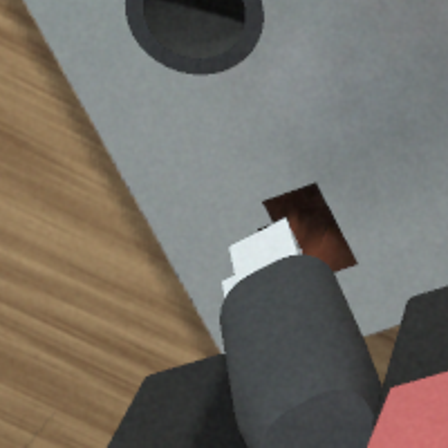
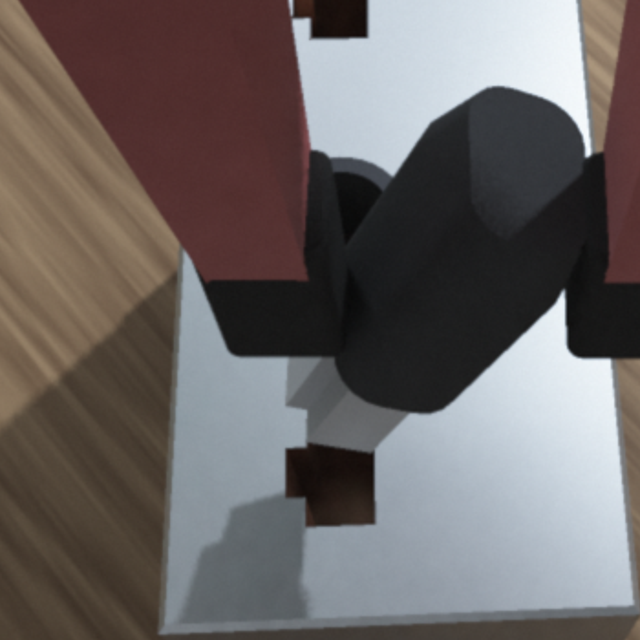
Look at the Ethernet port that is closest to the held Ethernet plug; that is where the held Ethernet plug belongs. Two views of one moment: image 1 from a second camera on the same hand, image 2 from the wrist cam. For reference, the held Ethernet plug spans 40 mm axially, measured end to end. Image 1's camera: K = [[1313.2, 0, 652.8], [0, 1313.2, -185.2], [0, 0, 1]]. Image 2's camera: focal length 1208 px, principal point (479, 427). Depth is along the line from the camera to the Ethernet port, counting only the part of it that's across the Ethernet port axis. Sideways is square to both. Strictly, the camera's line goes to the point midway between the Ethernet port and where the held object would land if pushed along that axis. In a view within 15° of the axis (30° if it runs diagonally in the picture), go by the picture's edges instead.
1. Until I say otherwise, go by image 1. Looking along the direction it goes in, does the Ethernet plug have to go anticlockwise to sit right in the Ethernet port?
Yes

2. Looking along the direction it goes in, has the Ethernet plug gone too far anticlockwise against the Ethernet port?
No

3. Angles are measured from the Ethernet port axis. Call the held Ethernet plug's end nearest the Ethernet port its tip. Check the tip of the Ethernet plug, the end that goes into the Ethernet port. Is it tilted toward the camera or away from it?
Away from it

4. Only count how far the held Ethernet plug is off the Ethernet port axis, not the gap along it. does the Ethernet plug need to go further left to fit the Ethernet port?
no

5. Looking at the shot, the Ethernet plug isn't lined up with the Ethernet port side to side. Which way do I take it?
Right

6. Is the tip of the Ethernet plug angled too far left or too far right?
Too far left

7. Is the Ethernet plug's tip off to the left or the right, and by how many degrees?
The left, 16°

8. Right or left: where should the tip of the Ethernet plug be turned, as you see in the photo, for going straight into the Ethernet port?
right

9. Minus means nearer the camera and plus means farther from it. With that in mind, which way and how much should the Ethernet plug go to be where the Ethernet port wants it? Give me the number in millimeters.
+3.0 mm
